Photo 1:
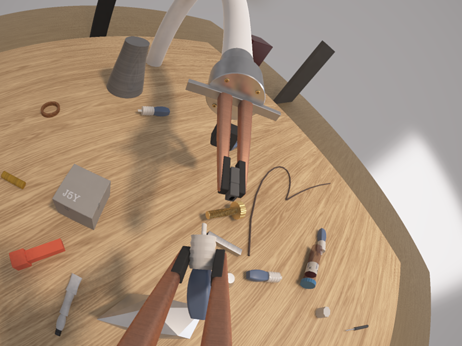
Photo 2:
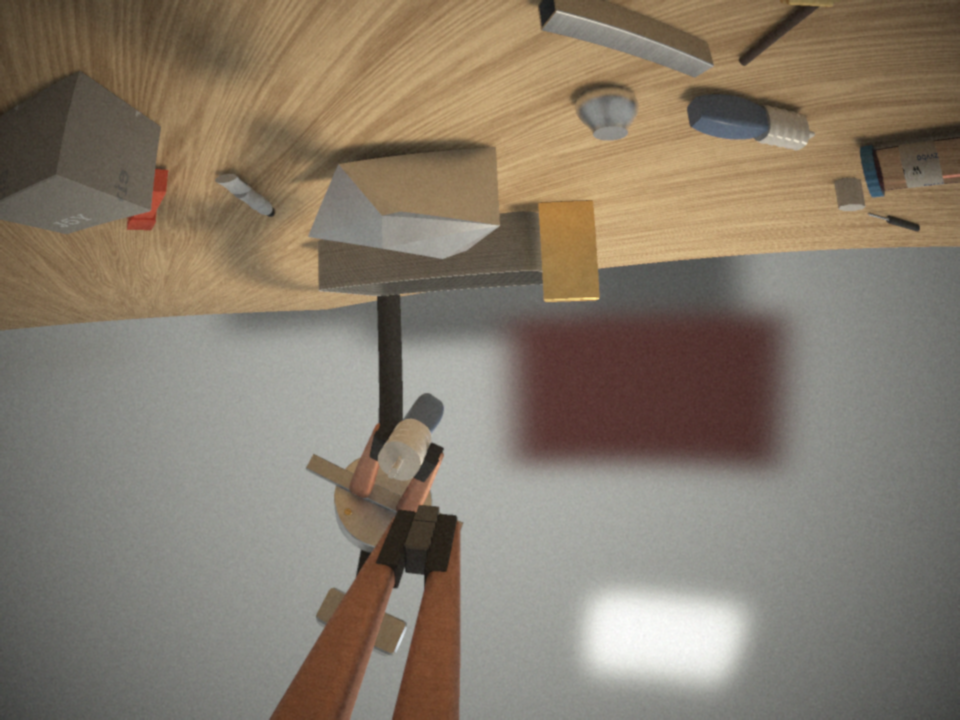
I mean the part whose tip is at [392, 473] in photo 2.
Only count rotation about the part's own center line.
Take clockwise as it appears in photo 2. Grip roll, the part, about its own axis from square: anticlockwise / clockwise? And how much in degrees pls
9° clockwise
